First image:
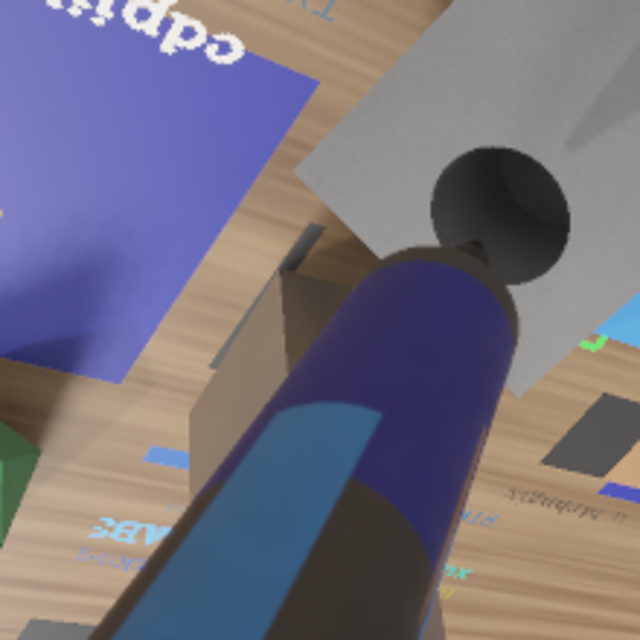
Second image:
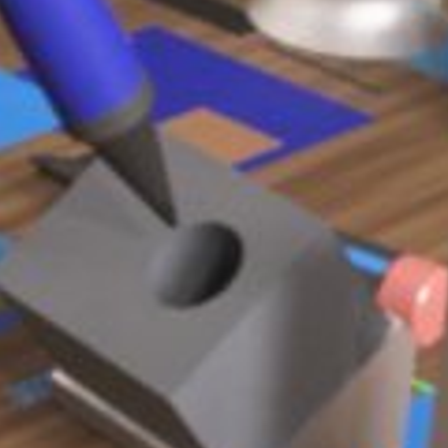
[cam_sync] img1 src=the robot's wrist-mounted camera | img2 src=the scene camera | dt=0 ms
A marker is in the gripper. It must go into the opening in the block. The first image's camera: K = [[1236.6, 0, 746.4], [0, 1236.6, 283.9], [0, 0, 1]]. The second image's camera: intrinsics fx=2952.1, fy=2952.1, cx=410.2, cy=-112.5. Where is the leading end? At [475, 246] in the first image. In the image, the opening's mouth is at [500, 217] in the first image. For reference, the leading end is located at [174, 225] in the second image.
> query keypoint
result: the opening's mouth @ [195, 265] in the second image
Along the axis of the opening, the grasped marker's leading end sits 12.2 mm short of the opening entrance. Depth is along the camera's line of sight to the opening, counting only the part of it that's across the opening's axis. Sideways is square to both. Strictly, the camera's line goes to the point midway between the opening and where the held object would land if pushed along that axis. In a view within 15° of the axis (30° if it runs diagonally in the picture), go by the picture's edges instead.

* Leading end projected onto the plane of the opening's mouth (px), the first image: [504, 222]
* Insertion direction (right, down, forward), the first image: [0.14, -0.32, 0.94]
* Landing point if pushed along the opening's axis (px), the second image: [199, 261]
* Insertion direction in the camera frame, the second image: [0.35, 0.66, 0.66]
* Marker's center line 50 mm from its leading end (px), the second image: [65, 31]
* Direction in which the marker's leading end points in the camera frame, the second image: [0.36, 0.78, 0.51]
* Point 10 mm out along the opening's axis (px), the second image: [175, 235]
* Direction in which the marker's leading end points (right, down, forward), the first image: [-0.06, -0.32, 0.95]
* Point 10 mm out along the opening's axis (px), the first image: [476, 236]

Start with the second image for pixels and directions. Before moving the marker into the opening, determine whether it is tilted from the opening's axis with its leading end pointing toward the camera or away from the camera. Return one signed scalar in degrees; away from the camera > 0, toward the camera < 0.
-10

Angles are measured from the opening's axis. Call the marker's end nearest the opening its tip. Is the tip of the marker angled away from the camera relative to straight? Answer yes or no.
no

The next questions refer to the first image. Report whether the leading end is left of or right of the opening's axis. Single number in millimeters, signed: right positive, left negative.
1
